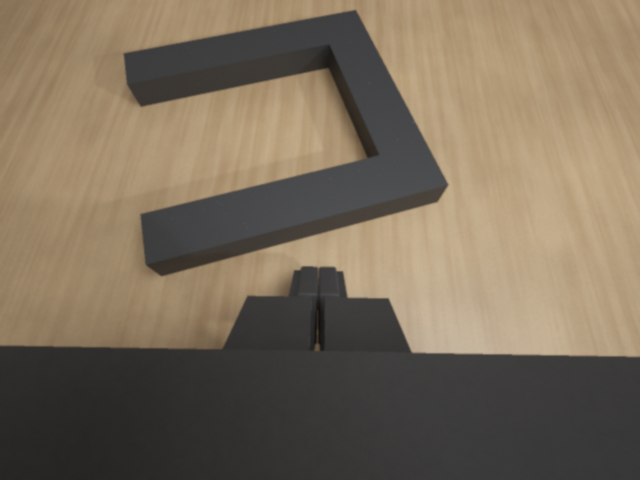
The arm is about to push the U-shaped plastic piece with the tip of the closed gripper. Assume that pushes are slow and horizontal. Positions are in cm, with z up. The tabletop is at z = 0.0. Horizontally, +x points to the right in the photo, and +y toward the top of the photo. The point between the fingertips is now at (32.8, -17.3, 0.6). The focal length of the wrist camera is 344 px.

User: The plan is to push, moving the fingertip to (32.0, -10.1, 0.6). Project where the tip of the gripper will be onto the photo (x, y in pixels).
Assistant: (300, 138)

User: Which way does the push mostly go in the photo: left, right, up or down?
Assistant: up

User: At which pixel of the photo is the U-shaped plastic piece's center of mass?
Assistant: (296, 118)

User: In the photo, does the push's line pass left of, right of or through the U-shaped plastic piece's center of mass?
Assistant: Through it

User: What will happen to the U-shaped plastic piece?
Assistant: It slides along with almost no turn.

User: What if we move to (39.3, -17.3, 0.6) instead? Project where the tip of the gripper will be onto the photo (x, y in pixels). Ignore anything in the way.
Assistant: (487, 288)

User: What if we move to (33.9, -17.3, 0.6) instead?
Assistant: (347, 288)
